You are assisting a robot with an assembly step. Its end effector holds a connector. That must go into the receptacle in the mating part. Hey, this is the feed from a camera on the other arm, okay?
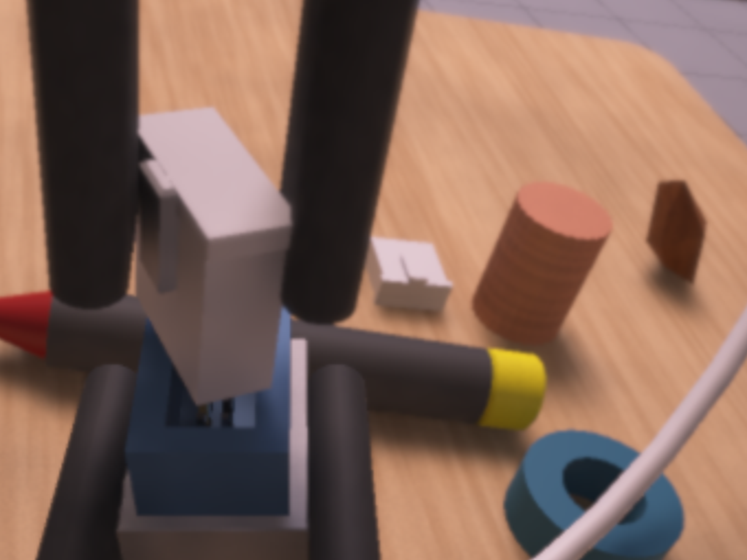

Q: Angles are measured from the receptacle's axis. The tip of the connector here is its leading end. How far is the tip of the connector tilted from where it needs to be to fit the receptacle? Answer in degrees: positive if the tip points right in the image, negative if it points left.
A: -7°
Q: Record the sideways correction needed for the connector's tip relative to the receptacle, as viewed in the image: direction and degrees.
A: Right, 7°
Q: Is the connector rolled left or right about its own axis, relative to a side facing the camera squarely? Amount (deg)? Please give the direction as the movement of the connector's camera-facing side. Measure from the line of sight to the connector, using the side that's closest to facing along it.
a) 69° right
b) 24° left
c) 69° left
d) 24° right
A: d
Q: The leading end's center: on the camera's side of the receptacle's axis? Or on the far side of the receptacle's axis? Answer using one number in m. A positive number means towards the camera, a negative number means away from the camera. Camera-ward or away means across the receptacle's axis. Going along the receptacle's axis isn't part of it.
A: -0.001
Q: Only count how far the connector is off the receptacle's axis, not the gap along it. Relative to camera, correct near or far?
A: Near
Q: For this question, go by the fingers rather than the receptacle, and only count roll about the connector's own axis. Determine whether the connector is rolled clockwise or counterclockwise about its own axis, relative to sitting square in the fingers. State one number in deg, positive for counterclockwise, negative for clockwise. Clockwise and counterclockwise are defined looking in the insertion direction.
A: 23
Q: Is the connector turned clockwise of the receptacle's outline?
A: No.
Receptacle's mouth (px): [214, 361]
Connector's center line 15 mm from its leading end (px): [209, 187]
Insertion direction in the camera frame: [0.00, 0.68, 0.73]
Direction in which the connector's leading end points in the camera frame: [-0.12, 0.68, 0.73]
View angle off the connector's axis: 50°
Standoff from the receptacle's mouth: 0.001 m
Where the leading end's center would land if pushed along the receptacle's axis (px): [201, 351]
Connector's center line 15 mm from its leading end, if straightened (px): [185, 185]
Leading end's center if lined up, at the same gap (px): [214, 351]
